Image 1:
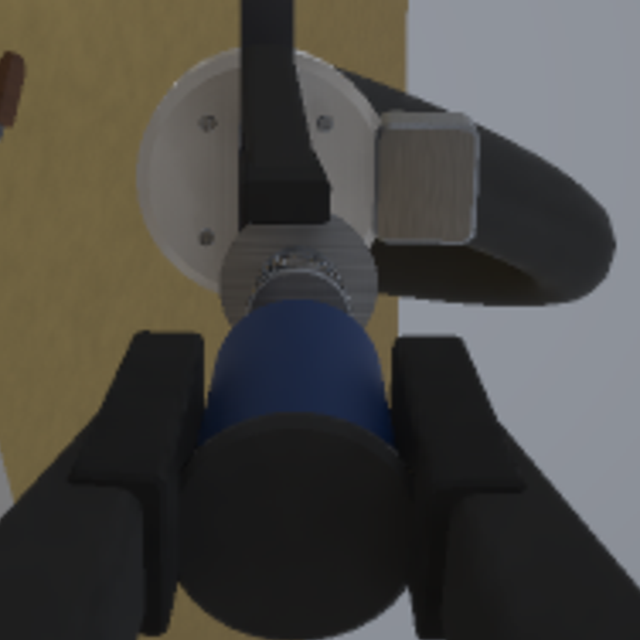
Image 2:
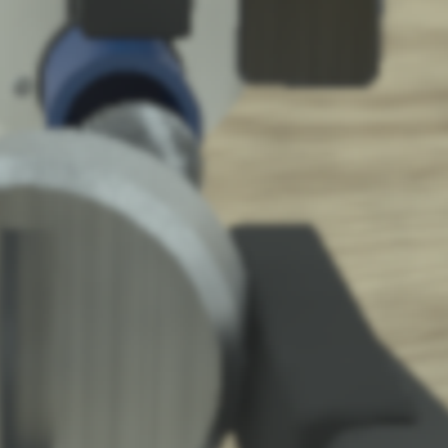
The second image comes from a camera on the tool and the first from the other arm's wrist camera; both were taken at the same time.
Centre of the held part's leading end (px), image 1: (298, 321)
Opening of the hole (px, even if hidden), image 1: (297, 378)
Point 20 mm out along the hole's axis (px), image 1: (298, 328)
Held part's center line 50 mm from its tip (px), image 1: (298, 287)
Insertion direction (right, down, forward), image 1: [-0.06, 0.12, -0.99]
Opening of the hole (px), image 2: (124, 131)
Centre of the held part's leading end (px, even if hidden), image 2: (136, 170)
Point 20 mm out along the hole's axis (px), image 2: (134, 165)
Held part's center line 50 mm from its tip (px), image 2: (63, 305)
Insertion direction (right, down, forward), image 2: [0.05, -0.08, 1.00]
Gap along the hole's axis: 23.1 mm
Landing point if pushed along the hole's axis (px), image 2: (124, 131)
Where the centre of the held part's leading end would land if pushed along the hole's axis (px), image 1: (298, 378)

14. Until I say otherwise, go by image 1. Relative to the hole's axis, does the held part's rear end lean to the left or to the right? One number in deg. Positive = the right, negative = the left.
0

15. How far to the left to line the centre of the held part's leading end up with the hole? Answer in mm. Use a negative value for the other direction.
0.1

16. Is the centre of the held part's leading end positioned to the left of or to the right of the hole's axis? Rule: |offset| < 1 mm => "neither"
neither

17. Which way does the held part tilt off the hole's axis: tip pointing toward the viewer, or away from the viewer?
Toward

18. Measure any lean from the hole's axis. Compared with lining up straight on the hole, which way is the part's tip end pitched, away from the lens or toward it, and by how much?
Toward the lens, 10°

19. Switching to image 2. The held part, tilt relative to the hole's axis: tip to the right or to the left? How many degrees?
Right, 10 degrees

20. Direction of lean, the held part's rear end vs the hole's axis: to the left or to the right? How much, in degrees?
Left, 10 degrees
